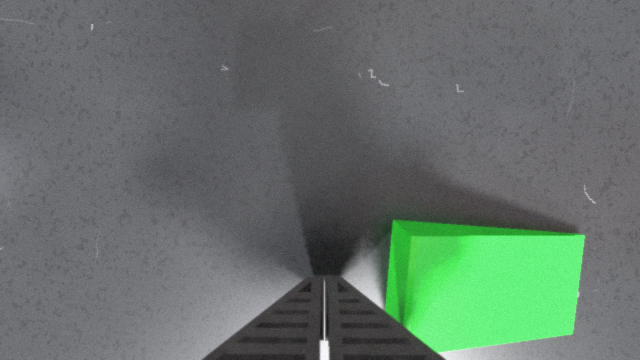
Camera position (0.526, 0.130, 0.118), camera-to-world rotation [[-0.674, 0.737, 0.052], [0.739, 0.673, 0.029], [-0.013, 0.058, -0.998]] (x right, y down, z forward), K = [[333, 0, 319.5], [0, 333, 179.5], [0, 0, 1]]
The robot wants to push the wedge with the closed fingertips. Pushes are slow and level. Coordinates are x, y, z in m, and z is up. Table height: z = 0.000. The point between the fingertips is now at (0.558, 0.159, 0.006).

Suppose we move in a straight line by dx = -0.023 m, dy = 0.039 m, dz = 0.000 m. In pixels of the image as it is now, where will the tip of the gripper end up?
(452, 314)

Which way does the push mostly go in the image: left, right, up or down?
right

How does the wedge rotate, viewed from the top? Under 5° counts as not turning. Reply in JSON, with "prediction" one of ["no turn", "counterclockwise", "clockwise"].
{"prediction": "counterclockwise"}
